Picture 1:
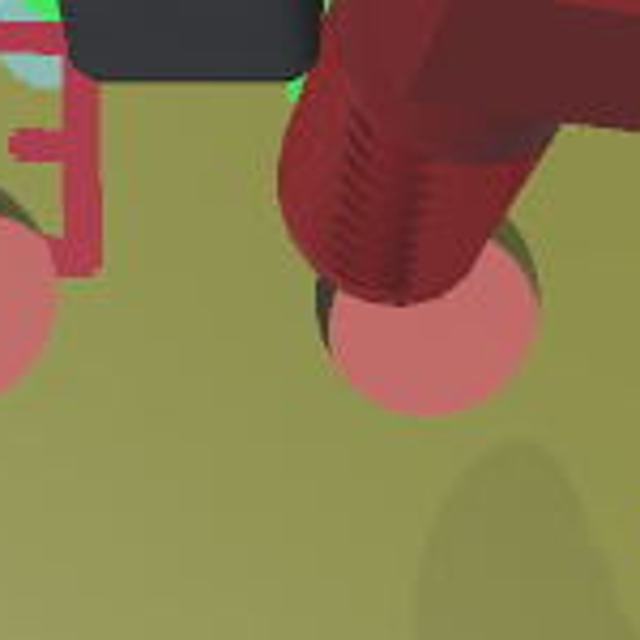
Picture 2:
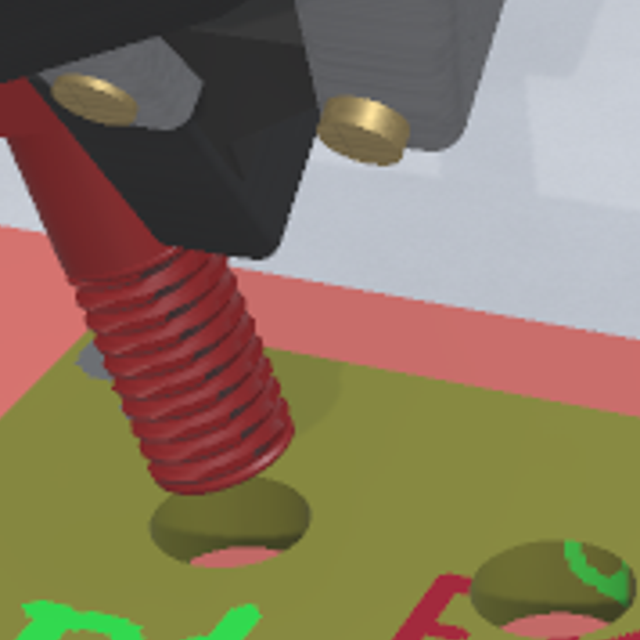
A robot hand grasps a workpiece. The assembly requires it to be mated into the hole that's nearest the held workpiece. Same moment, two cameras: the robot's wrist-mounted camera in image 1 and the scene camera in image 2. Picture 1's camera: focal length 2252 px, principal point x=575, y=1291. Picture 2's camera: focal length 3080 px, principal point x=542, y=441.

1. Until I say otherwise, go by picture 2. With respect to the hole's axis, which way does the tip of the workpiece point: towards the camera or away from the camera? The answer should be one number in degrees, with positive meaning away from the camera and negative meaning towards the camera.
-5
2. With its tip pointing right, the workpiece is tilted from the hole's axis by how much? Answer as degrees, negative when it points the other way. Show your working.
Tip at x=225, y=454
10 mm back along its center line: x=170, y=322
If it were straight, that would be at x=211, y=320
The difference has a component of 41.6 px left
At about 16.08 px/mm, that's 41.6 / 16.08 = 2.6 mm
Its back end leans asin(2.6 / 10) = 15° that way, so its tip points right
=> 15
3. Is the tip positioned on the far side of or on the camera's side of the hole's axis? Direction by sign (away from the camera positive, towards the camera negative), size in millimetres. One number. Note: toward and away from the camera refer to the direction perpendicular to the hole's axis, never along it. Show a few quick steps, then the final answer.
Picture 2: tip at x=225, y=454, hole at x=230, y=520
Picture 1: tip at x=383, y=195, hole at x=427, y=299
Let g be the gap along the axis, d the offset away from picture 2's camera, and s the offset to the right in picture 2
s ≈ 0.1 mm
In picture 2 it looks 4.2 mm out along the axis: 0.83 g + 0.56 d = 4.2
In picture 1 it looks 4.5 mm out along the axis: 0.28 g - 0.92 d - 0.27 s = 4.5
Solving: g = 7.0 mm, d = -2.8 mm
=> -2.8
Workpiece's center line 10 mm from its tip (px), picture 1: x=429, y=100
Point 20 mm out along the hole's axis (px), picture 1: x=394, y=145
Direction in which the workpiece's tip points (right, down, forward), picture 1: [-0.27, -0.08, 0.96]
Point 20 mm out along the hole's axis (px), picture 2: x=202, y=255
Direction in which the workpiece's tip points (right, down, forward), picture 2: [0.30, 0.83, 0.48]
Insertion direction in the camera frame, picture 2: [0.03, 0.84, 0.54]
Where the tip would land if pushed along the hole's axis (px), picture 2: x=235, y=544
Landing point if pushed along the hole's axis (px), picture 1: x=395, y=246
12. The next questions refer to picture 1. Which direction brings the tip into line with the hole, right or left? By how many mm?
0.9 mm right
